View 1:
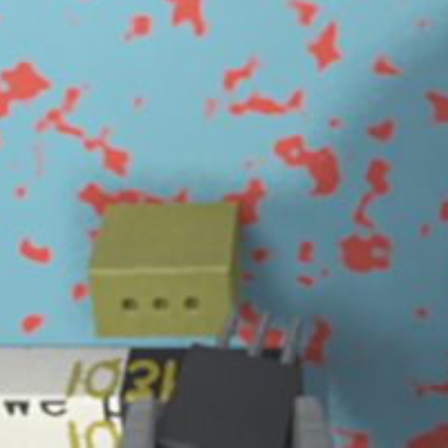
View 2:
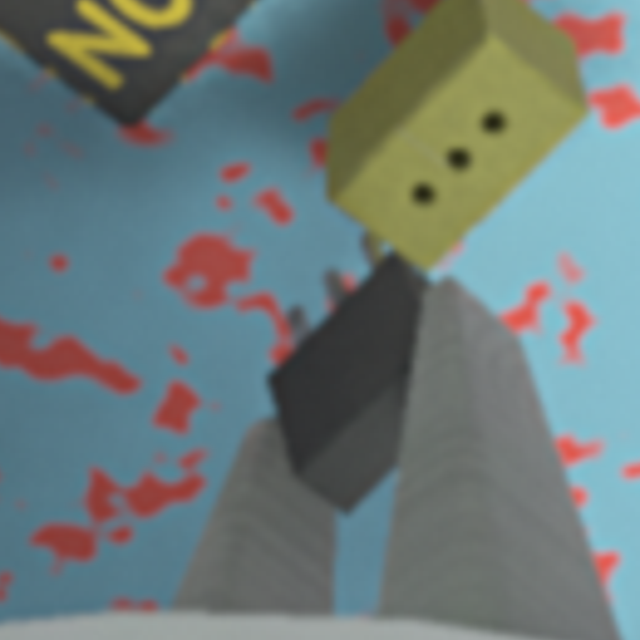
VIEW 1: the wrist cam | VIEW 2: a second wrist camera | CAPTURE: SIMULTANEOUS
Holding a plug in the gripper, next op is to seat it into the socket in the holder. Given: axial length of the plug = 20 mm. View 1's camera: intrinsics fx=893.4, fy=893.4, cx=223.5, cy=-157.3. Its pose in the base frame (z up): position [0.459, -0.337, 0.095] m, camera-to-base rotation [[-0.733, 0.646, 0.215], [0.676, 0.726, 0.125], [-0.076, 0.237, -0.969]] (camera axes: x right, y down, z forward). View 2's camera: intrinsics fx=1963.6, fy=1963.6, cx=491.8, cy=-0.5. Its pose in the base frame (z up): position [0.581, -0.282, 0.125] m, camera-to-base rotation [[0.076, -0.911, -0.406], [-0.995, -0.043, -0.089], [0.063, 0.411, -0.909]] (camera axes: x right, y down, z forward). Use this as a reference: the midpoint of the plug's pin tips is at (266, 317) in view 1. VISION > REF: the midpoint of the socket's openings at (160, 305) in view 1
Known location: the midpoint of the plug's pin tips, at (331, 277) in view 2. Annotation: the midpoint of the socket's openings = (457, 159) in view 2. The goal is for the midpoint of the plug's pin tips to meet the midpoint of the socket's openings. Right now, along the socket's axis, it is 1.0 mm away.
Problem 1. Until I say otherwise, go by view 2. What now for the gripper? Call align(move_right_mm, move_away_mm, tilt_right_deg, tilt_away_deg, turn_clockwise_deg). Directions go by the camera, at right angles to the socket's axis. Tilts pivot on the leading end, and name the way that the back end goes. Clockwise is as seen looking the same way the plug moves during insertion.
align(8.6, -8.0, -10, 6, -5)
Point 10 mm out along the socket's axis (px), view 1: (146, 379)
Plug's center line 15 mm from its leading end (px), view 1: (228, 428)
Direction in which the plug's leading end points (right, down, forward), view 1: [0.28, -0.19, 0.94]
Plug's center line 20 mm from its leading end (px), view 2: (390, 426)
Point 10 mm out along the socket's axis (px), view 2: (465, 239)
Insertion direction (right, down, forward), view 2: [-0.06, -0.41, 0.91]
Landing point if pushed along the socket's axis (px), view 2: (332, 269)
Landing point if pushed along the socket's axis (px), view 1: (266, 310)
